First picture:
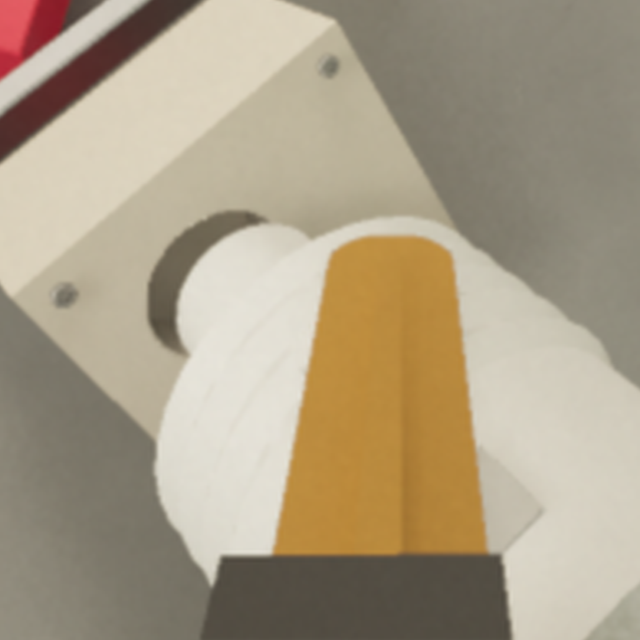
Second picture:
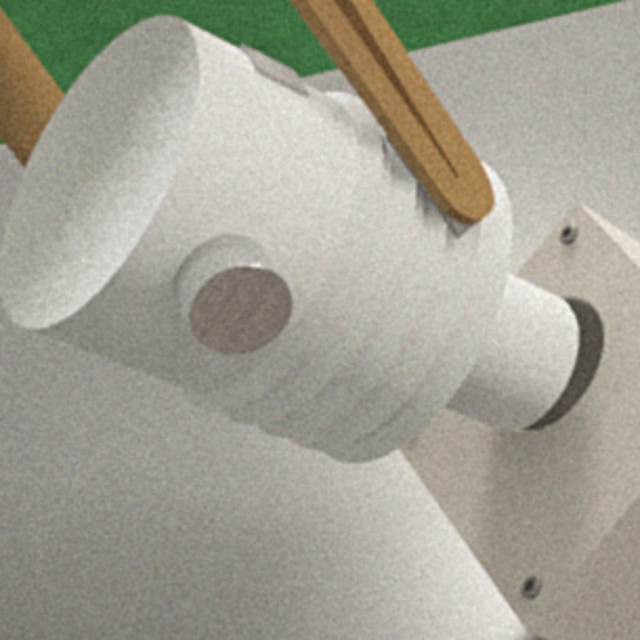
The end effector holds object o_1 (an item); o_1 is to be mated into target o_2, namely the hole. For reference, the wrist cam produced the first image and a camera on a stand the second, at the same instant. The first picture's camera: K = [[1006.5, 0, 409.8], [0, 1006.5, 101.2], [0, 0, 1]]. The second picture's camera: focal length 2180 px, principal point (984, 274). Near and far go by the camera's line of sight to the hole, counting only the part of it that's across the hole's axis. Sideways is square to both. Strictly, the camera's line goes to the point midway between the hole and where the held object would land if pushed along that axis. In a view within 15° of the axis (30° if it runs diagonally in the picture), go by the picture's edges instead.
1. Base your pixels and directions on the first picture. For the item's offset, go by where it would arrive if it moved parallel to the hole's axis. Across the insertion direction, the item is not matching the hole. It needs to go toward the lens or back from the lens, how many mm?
Toward the lens, 1.5 mm.
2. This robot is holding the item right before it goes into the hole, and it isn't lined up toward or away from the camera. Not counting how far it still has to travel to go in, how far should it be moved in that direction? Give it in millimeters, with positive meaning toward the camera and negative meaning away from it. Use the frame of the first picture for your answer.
+1.5 mm
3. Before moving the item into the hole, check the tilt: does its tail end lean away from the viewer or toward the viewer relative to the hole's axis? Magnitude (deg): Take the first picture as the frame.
away, 5.6°
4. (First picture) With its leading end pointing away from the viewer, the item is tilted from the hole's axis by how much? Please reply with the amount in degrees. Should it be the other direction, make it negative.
-5.6
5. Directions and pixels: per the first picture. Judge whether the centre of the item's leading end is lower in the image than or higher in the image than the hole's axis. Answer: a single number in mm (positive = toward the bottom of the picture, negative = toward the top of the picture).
-2.0
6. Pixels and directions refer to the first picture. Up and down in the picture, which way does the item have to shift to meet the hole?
Down
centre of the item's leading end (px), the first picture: (248, 292)
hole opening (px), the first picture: (223, 286)
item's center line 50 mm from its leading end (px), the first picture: (426, 483)
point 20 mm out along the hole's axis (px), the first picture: (281, 338)
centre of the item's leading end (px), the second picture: (532, 365)
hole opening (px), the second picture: (547, 363)
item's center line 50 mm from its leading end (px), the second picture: (304, 262)
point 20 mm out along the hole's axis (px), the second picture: (472, 319)
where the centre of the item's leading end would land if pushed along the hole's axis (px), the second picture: (548, 374)
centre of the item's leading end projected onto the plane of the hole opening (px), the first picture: (236, 282)
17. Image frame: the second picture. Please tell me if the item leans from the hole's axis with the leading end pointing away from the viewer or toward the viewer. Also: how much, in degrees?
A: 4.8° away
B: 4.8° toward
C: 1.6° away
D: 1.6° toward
B
